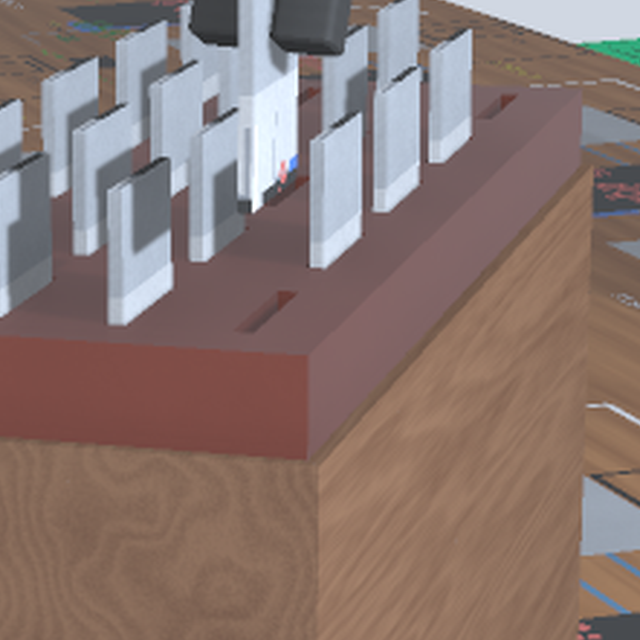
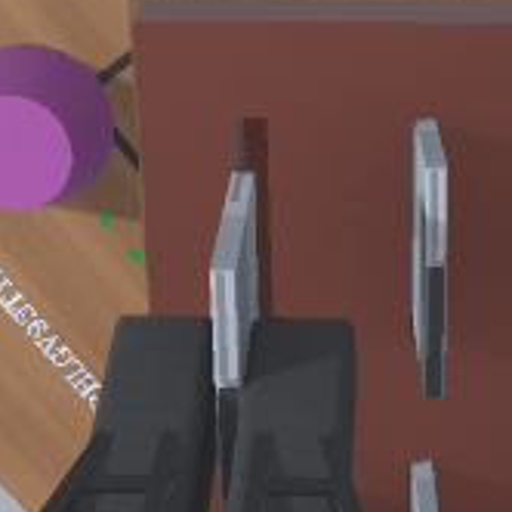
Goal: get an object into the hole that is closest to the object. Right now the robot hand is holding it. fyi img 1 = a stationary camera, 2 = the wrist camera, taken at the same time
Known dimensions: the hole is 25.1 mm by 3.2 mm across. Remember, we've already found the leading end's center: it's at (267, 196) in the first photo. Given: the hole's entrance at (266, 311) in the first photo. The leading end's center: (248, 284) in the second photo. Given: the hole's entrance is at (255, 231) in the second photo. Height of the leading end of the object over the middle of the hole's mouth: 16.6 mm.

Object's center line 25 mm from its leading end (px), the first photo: (269, 20)
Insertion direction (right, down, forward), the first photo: [0.04, 0.96, 0.29]
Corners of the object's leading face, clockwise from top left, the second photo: (233, 167), (254, 167), (262, 395), (242, 395)
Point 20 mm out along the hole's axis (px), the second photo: (247, 291)
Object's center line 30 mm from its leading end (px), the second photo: (230, 400)
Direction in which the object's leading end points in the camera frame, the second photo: [-0.06, -0.41, 0.91]
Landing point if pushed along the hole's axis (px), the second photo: (255, 236)
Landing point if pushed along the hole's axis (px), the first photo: (267, 310)
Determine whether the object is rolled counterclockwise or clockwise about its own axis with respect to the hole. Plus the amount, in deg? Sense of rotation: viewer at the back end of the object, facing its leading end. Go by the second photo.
0°
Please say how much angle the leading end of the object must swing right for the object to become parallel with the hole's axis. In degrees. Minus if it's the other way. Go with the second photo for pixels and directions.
0
